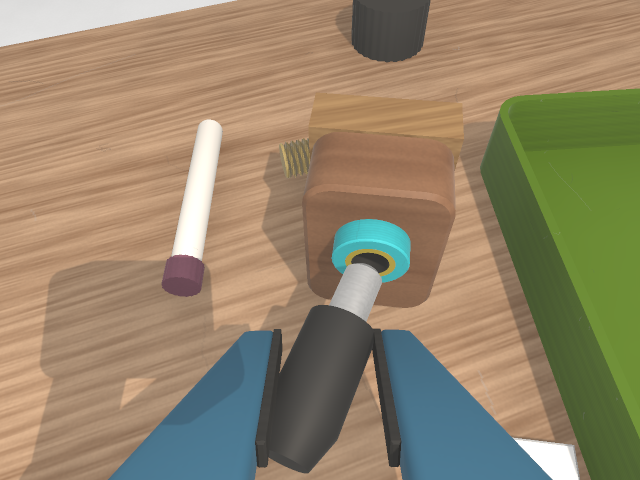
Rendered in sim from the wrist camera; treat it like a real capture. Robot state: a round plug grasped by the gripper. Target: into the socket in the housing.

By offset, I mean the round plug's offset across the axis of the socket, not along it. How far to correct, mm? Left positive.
-0.8 mm
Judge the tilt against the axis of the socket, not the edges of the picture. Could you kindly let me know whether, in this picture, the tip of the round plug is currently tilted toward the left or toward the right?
The tip is tilted toward the right.
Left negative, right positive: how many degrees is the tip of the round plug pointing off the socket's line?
15.2°
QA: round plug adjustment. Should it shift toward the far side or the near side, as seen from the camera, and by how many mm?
Far side, 2.6 mm
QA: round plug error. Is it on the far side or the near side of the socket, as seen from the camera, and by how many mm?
Near side, 2.6 mm
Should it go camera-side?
No.
